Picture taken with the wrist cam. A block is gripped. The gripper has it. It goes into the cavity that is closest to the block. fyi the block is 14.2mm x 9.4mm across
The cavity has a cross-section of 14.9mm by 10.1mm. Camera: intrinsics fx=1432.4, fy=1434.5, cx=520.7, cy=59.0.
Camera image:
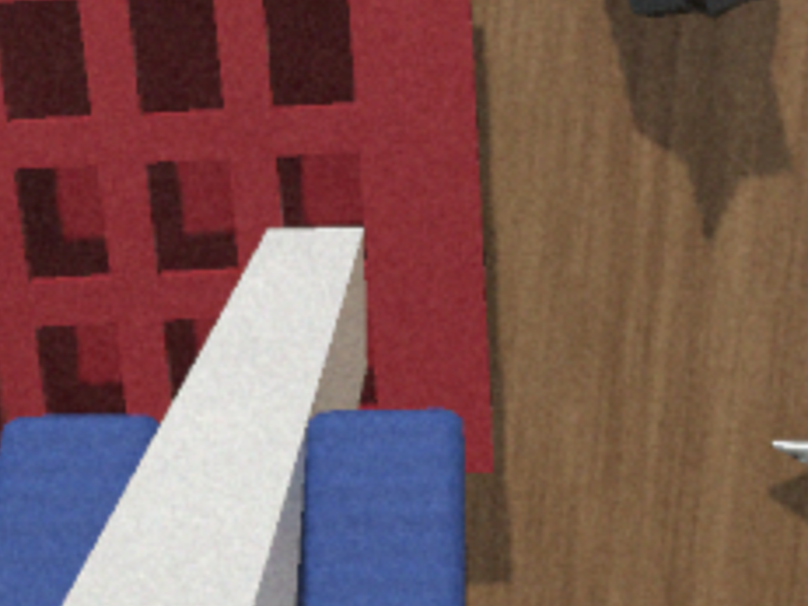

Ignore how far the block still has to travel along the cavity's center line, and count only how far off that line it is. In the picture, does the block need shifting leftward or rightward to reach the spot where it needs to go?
It needs shifting leftward.
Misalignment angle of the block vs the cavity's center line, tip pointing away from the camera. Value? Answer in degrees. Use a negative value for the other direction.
5
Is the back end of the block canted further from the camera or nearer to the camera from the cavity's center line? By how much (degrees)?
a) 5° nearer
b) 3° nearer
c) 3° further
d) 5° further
a
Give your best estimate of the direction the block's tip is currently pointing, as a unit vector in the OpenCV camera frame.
[-0.03, -0.14, 0.99]
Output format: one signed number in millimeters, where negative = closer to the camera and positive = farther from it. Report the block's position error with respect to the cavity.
-3
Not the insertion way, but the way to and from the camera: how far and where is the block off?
3 mm too close to the camera
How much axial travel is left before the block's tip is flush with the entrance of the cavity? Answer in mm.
32 mm
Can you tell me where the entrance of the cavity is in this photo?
(322, 212)
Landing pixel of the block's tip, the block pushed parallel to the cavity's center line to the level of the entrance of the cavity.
(344, 190)
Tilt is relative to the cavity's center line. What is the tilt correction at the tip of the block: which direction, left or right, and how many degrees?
Left, 2°
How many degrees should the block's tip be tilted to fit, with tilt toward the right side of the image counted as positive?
-2°
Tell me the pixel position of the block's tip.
(318, 296)
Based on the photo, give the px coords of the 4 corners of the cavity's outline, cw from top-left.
(275, 156), (359, 151), (367, 266), (285, 270)
